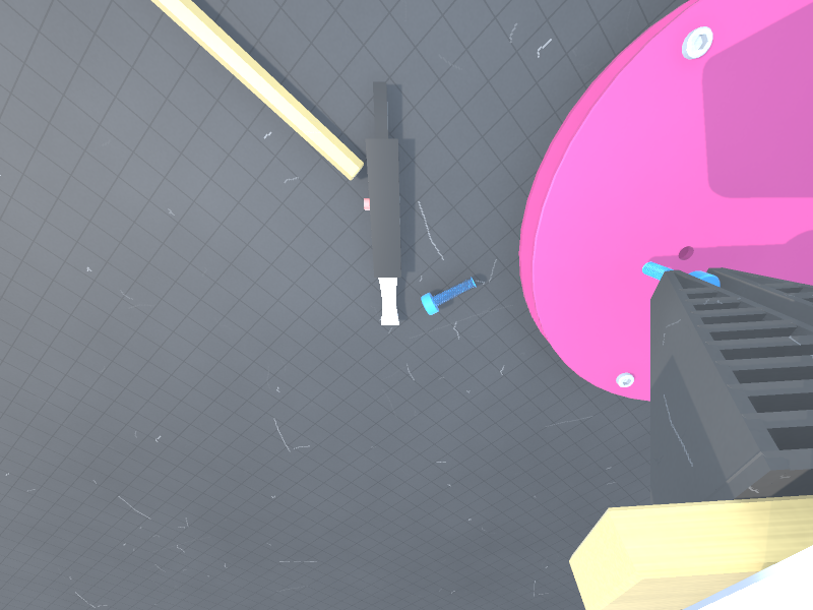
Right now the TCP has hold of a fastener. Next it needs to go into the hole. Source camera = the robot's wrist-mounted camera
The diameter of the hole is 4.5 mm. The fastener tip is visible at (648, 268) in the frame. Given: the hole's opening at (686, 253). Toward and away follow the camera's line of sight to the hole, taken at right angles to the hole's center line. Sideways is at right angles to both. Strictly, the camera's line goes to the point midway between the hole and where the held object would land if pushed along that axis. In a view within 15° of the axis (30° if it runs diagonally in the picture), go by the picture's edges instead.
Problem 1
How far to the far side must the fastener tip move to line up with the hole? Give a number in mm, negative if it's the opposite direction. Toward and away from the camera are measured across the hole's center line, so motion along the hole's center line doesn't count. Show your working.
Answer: Tip at (648, 268), hole at (686, 253)
Gap along the axis ≈ 5.3 mm
Pushed straight in, it lands at (636, 262)
Its miss has a component of 35.4 px to the near side
Scale that way ≈ 2.76 px/mm
Offset = 35.4 / 2.76 = 12.8 mm
Final answer: 12.8
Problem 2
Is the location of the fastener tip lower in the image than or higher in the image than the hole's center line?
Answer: lower
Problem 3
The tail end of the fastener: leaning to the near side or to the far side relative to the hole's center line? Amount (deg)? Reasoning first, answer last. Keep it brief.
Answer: If it were straight, the fastener would be seen about 43° from end-on
It's seen about 41° from end-on
Its tail end leans 43 - 41 = 2° to the near side, so its tip points to the far side
Final answer: 2° to the near side
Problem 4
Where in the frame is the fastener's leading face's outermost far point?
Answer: (654, 270)
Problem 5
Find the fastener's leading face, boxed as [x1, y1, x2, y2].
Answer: [641, 261, 655, 274]
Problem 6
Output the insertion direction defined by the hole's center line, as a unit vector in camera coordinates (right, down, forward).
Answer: [-0.03, -0.44, 0.90]
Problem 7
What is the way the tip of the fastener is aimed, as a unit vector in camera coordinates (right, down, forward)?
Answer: [-0.02, -0.38, 0.93]
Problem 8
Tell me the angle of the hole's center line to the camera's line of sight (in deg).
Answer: 45
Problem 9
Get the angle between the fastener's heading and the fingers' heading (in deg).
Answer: 14
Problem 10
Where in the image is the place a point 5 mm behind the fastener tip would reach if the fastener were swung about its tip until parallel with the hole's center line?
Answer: (660, 274)
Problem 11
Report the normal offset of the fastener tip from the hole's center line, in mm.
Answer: 15.0
